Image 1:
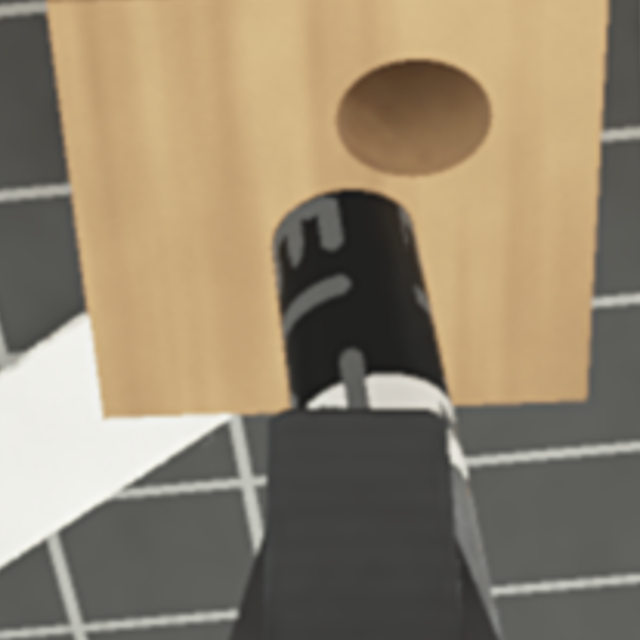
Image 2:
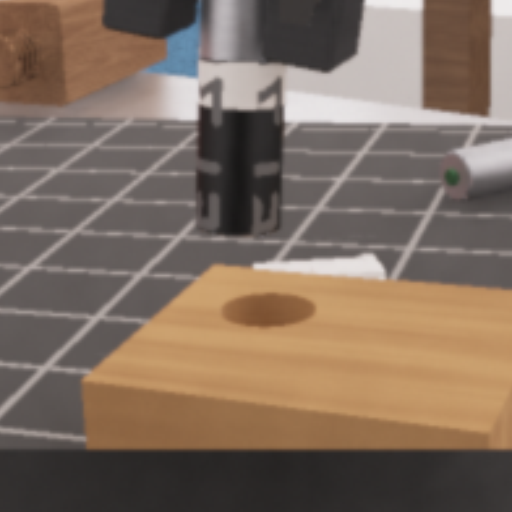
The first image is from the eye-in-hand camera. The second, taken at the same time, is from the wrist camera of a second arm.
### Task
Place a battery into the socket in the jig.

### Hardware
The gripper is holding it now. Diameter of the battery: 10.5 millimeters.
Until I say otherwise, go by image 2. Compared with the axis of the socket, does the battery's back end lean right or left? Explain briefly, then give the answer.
Tip at [237, 228]
20 mm back along its center line: [242, 66]
If it were straight, that would be at [231, 68]
The difference has a component of 11.5 px right
At about 8.43 px/mm, that's 11.5 / 8.43 = 1.4 mm
Its back end leans asin(1.4 / 20) = 4° that way, so its tip points left
Final answer: Right
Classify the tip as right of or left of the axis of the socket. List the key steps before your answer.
Tip at [237, 228], socket at [267, 309]
Gap along the axis ≈ 12.9 mm
Pushed straight in, it lands at [241, 325]
Its miss has a component of 27.0 px left
Scale that way ≈ 7.88 px/mm
Offset = 27.0 / 7.88 = 3.4 mm
Final answer: Left
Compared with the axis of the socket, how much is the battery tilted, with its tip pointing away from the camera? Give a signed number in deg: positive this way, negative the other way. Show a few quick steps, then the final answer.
If it were straight, the battery would be seen about 72° from end-on
It's seen about 77° from end-on
Its back end leans 77 - 72 = 5° away from the camera, so its tip points towards the camera
Final answer: -5
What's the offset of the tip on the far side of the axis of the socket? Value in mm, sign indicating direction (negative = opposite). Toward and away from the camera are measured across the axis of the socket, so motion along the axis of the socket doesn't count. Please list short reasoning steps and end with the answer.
Image 2: tip at [237, 228], socket at [267, 309]
Image 1: tip at [342, 236], socket at [414, 119]
Let g be the gap along the axis, d the offset away from image 2's camera, and s the offset to the right in image 2
s ≈ -3.4 mm
In image 2 it looks 10.1 mm out along the axis: 0.94 g + 0.35 d = 10.1
In image 1 it looks -6.1 mm across the axis (right is positive): 0.96 d + 0.28 s = -6.1
Solving: g = 12.7 mm, d = -5.4 mm
Final answer: -5.4
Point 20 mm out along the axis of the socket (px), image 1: [436, 326]
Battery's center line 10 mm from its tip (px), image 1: [362, 354]
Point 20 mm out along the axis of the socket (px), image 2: [262, 160]
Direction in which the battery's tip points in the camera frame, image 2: [0.00, 0.96, 0.26]
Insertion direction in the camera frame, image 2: [0.08, 0.94, 0.32]
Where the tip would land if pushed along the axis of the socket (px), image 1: [335, 109]
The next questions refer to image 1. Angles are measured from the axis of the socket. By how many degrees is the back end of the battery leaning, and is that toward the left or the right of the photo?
5°, toward the right.
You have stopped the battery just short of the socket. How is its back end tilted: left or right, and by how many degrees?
Right, 5°
